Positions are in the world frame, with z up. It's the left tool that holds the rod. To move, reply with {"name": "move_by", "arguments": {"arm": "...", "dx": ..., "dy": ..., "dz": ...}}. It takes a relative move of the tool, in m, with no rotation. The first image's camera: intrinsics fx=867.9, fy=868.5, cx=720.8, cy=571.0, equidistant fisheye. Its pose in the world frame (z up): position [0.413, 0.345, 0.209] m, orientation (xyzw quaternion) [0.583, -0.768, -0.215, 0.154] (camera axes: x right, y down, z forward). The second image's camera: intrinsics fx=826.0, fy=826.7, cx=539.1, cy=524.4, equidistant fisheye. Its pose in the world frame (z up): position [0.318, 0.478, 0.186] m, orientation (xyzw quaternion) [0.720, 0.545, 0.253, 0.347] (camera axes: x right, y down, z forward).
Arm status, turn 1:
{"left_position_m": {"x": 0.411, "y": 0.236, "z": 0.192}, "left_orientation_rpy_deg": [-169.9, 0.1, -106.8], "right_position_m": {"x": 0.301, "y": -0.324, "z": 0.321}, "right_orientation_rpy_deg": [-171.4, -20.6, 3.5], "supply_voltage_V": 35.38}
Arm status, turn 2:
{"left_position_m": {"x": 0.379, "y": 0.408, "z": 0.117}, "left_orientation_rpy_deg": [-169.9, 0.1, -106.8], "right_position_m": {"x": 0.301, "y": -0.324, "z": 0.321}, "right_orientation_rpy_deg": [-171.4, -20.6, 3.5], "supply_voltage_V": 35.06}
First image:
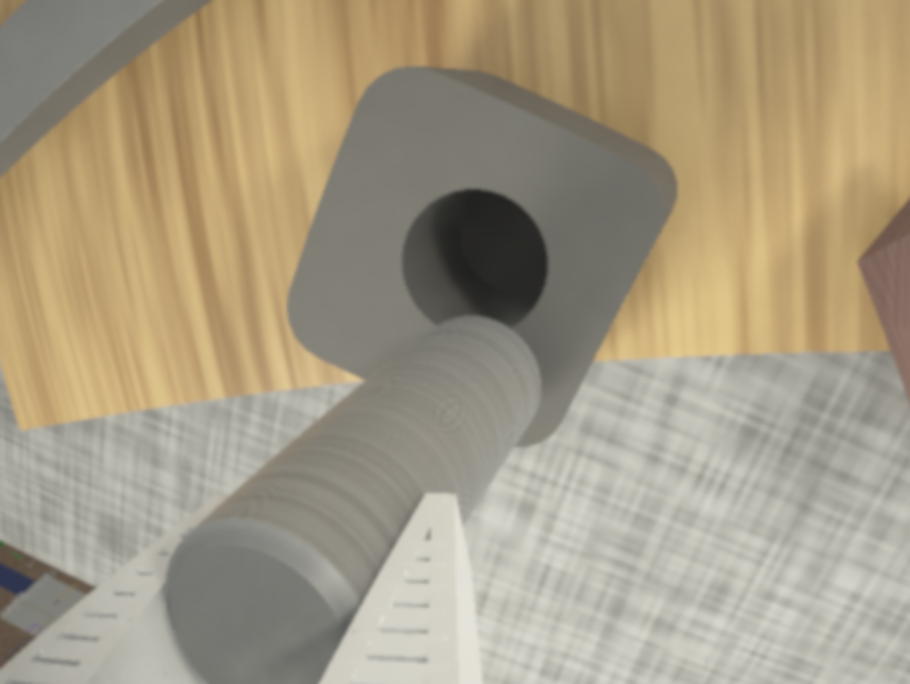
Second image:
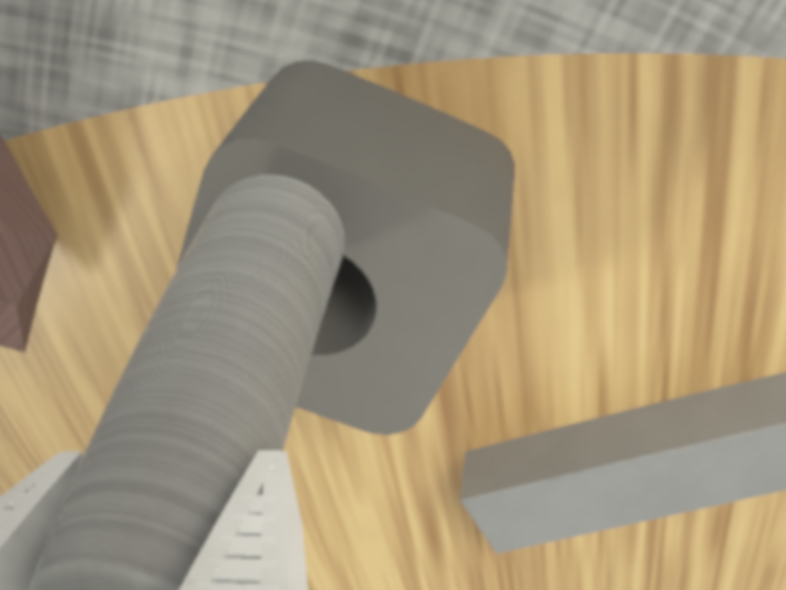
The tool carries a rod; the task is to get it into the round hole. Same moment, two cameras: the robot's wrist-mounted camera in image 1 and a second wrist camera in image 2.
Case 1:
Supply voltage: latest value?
35.06 V

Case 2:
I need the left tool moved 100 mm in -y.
{"name": "move_by", "arguments": {"arm": "left", "dx": 0.000, "dy": -0.100, "dz": 0.000}}
